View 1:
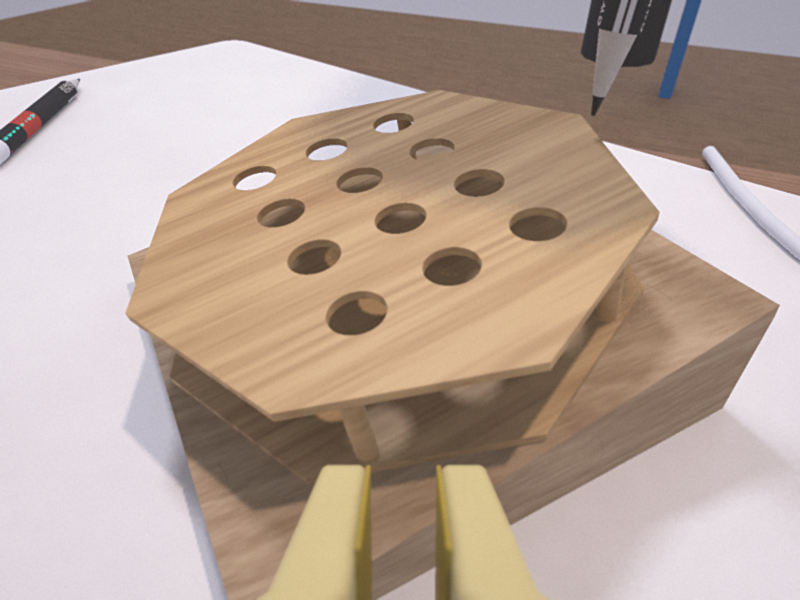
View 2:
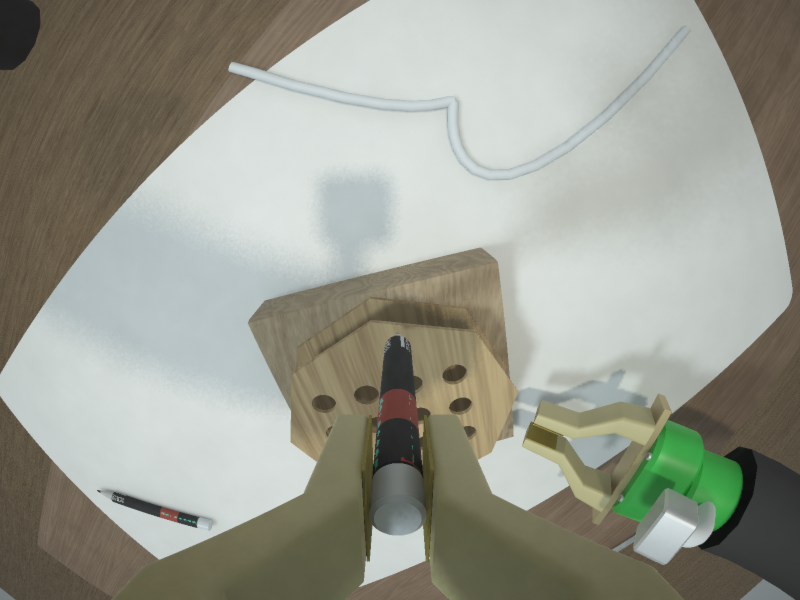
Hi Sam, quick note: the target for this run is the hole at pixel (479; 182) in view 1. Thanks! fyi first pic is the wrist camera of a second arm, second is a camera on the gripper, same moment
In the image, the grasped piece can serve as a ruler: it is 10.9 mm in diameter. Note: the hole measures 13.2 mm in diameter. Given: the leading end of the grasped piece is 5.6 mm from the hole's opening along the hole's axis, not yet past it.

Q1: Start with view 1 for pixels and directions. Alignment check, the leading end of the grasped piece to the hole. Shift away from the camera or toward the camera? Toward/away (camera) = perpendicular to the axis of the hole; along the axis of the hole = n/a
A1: toward
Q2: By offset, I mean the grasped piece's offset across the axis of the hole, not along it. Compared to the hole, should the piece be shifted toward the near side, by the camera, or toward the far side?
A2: Toward the near side, 22.7 mm.
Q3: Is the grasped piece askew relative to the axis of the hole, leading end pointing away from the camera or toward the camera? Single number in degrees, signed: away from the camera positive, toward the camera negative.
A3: -12
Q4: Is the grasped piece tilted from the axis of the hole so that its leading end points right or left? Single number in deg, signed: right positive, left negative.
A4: -13
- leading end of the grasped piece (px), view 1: [593, 115]
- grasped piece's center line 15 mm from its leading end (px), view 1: [610, 55]
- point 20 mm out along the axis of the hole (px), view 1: [474, 109]
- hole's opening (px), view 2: [410, 385]
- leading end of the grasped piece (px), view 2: [397, 333]
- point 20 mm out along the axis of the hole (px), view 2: [415, 411]
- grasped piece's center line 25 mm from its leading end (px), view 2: [397, 351]
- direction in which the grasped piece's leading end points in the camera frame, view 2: [0.00, -0.20, 0.98]
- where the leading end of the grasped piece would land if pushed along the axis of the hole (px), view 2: [396, 327]
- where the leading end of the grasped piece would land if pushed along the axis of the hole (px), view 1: [591, 134]
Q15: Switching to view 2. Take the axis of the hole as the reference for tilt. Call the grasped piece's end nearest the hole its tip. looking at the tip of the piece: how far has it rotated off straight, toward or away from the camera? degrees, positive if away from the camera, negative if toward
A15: +17°
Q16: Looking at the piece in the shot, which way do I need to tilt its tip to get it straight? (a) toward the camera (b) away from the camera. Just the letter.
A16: a
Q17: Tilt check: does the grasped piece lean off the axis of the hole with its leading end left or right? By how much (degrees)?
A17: right, 2°
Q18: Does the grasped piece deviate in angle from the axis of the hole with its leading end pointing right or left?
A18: right
